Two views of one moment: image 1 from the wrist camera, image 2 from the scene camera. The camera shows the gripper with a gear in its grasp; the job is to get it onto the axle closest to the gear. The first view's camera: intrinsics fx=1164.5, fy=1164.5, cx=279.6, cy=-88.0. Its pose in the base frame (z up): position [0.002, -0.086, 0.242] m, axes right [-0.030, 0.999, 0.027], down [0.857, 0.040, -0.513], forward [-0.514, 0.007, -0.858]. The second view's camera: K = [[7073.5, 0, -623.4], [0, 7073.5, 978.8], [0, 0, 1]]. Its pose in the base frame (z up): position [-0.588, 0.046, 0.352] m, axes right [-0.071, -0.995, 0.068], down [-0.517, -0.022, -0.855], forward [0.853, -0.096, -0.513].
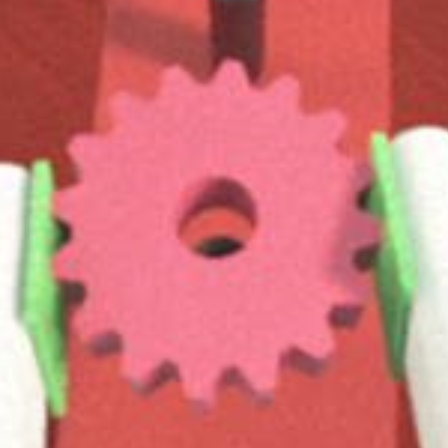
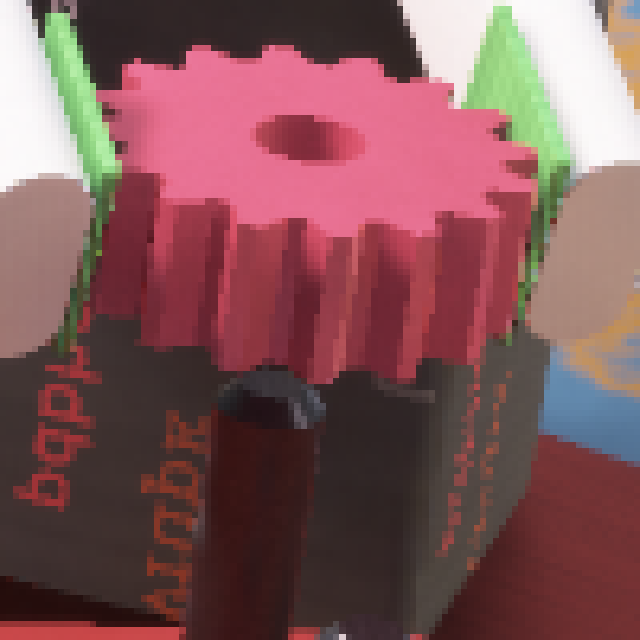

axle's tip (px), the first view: (220, 267)
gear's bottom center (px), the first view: (218, 247)
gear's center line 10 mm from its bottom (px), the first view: (216, 225)
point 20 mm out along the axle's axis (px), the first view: (217, 225)
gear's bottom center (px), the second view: (288, 282)
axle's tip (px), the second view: (272, 383)
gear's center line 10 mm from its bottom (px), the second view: (304, 177)
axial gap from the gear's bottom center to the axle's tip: 9.8 mm
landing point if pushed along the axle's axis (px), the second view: (273, 383)
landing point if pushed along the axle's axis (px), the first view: (219, 267)
